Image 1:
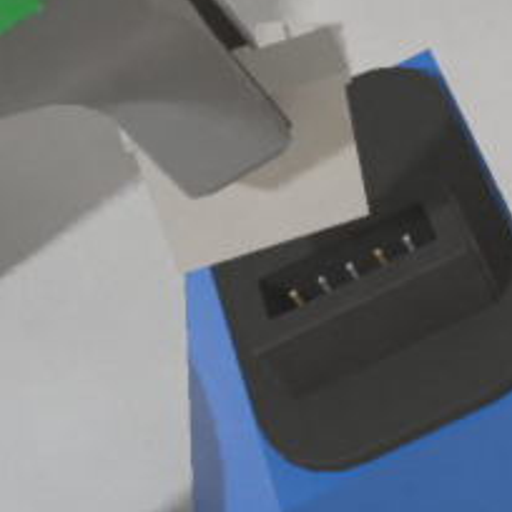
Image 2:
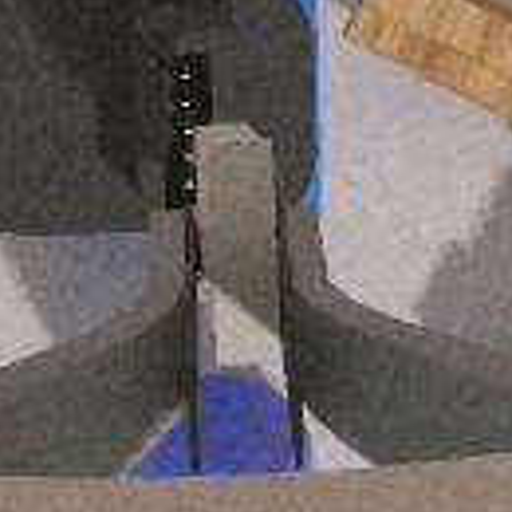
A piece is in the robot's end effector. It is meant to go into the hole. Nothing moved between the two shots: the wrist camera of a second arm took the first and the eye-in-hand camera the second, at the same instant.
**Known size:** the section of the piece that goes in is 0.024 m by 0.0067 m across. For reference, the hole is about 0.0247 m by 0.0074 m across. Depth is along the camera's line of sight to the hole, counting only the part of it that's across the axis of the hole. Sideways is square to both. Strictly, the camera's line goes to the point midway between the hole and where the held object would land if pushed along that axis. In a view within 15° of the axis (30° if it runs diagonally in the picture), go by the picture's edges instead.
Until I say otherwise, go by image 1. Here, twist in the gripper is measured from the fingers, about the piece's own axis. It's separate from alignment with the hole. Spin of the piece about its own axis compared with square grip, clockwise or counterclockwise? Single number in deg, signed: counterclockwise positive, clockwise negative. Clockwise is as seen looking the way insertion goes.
+1
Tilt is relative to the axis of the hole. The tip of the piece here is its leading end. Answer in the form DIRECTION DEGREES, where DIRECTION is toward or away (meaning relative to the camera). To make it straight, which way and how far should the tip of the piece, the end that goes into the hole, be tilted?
toward 7
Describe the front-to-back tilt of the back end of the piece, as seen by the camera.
Leaning toward the camera
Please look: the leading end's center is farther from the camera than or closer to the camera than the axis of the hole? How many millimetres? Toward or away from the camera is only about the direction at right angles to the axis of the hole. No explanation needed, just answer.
4 mm closer
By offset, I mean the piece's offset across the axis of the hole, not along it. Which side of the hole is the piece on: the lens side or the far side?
the lens side
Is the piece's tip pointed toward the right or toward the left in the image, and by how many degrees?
Toward the left, 12°
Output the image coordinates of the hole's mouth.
(345, 259)
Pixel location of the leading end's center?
(267, 225)
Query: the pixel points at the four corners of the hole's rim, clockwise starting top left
(256, 280), (420, 199), (437, 238), (269, 320)
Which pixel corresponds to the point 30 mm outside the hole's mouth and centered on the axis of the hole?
(253, 123)
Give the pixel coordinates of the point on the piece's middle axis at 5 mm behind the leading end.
(260, 200)
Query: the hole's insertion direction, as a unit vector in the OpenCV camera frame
[0.36, 0.58, 0.73]
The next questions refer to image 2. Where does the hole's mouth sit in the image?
(187, 135)
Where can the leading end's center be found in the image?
(223, 213)
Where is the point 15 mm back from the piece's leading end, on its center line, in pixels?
(234, 235)
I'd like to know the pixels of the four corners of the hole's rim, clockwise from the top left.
(158, 54), (210, 53), (216, 211), (166, 213)
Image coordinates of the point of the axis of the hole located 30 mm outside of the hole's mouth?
(185, 218)
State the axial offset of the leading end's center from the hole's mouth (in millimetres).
18
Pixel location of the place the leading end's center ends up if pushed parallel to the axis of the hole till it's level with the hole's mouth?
(221, 164)
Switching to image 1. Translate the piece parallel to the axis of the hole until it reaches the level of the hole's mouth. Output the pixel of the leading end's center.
(322, 301)
